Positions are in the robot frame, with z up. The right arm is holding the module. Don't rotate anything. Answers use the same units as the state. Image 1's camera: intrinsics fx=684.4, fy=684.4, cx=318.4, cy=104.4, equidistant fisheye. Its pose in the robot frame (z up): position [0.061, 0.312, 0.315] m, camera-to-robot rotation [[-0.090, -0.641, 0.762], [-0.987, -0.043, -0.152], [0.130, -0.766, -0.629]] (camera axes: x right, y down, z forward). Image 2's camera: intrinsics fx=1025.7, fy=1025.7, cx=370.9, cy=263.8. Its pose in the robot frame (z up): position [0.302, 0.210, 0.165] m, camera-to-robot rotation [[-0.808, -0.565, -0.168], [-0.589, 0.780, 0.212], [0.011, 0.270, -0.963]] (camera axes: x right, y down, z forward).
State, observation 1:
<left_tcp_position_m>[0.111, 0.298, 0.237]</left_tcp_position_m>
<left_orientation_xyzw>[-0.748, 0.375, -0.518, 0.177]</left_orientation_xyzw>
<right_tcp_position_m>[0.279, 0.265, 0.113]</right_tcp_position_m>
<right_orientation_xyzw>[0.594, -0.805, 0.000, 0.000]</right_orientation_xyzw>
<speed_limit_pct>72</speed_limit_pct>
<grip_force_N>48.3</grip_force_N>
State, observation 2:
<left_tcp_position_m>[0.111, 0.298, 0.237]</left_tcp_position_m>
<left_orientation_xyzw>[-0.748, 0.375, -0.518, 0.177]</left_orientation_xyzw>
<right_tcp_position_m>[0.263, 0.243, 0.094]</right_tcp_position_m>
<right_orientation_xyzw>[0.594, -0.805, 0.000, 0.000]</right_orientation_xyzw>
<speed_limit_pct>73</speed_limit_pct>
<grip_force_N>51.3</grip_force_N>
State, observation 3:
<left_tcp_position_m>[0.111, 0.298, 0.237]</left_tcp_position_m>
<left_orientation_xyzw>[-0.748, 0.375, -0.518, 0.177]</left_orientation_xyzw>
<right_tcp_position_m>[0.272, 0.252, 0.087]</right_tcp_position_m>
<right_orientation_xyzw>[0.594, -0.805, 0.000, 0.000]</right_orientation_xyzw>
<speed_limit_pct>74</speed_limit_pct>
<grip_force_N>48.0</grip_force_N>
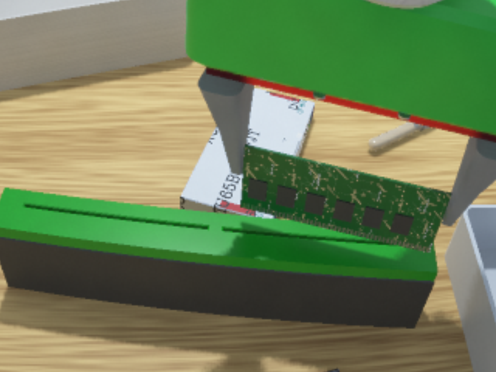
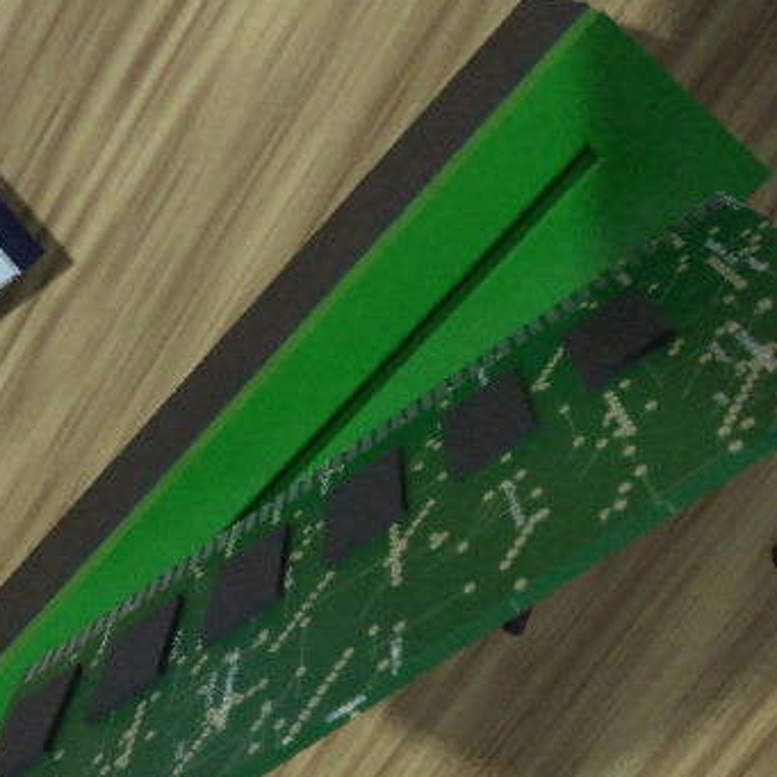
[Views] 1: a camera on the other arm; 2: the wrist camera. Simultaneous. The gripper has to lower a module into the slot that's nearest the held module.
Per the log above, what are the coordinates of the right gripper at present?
[0.272, 0.252, 0.087]
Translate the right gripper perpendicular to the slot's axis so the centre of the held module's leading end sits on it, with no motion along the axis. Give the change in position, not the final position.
[0.002, 0.006, 0.000]
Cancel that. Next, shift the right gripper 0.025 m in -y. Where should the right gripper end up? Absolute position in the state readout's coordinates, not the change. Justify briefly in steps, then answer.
Now at [0.272, 0.252, 0.087]
Move by [0.000, -0.025, 0.000]
x: 0.272 + 0.000 = 0.272
y: 0.252 - 0.025 = 0.227
z: 0.087 + 0.000 = 0.087
So: [0.272, 0.227, 0.087]
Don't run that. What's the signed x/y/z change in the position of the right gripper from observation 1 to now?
[-0.007, -0.013, -0.026]
